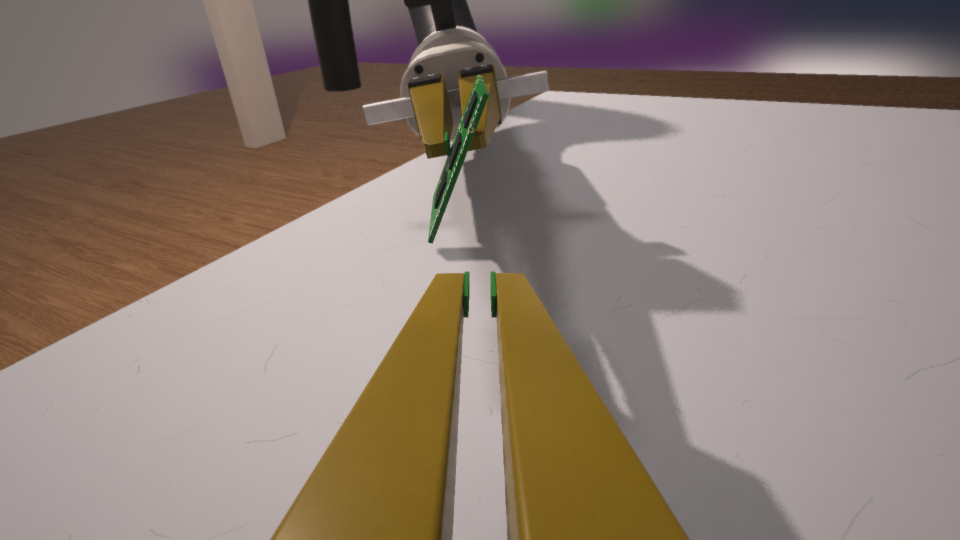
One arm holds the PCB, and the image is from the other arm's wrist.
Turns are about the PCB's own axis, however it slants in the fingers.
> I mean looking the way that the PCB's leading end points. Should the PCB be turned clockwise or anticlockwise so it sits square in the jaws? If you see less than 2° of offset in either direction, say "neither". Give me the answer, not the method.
clockwise
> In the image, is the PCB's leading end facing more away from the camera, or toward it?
toward
